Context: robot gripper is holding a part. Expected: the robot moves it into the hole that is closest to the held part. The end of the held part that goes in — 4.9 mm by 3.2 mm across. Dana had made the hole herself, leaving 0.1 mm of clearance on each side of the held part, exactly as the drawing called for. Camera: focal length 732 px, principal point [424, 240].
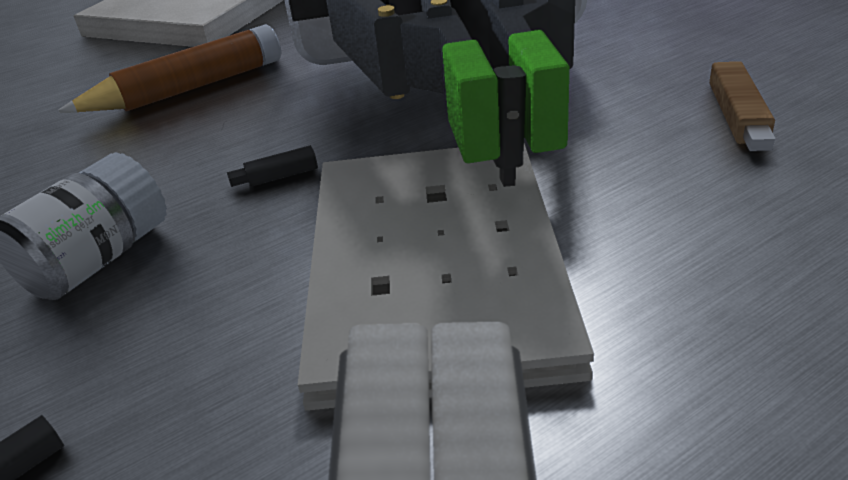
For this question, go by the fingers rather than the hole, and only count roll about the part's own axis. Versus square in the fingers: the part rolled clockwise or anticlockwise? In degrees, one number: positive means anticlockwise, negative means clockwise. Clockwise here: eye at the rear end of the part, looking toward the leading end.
0

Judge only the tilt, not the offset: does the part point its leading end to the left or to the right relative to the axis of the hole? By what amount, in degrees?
3° left

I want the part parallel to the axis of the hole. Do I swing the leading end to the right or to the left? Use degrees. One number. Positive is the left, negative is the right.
-3

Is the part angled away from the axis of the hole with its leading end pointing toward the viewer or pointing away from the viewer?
toward

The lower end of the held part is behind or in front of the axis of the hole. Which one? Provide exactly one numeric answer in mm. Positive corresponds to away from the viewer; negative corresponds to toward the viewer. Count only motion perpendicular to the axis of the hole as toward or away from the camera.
-2.3

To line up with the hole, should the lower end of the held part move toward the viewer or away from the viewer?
away

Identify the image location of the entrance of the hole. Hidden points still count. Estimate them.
[501, 226]

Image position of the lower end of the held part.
[507, 182]

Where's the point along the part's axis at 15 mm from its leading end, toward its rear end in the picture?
[508, 129]

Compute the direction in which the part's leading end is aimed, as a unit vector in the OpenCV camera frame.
[0.04, 0.84, 0.54]

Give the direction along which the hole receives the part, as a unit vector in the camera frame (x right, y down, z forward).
[0.09, 0.80, 0.60]

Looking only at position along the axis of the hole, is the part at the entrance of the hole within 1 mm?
no

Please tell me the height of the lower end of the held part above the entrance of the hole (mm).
15.8

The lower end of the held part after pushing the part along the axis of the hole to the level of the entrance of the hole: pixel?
[508, 230]

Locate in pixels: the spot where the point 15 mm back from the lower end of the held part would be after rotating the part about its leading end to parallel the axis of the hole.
[505, 131]

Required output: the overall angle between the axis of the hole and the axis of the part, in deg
5
